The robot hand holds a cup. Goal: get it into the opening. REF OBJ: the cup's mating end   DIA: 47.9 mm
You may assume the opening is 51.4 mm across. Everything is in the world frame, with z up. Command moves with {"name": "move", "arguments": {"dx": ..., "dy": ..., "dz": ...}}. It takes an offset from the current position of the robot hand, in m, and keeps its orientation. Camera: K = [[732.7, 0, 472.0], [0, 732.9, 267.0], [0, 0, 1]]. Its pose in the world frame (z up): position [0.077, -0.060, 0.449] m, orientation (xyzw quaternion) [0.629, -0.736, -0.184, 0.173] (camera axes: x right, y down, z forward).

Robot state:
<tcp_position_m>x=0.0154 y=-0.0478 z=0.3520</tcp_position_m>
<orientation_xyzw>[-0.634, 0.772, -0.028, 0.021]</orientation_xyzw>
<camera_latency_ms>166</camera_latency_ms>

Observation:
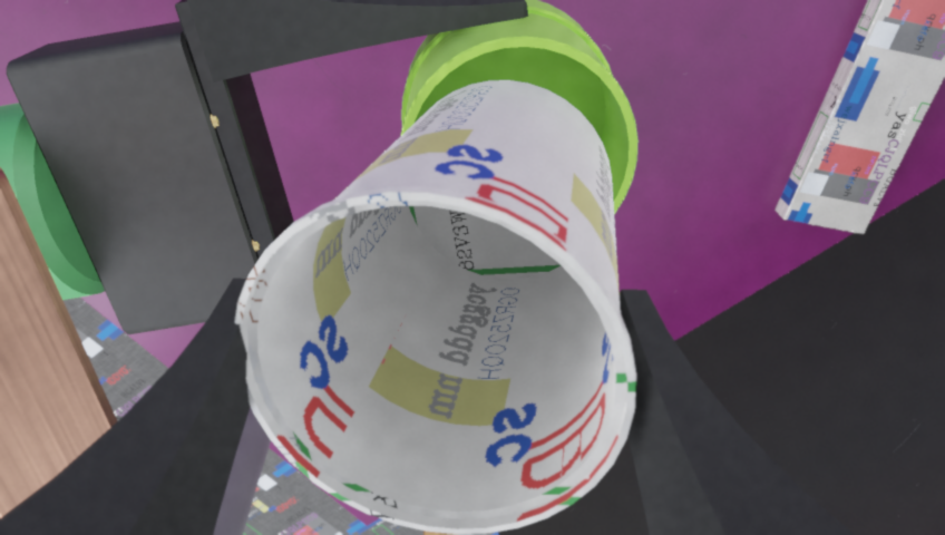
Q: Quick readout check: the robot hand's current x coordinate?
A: 0.0154 m

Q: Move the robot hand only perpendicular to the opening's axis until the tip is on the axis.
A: {"name": "move", "arguments": {"dx": 0.0030, "dy": -0.0044, "dz": 0.0000}}
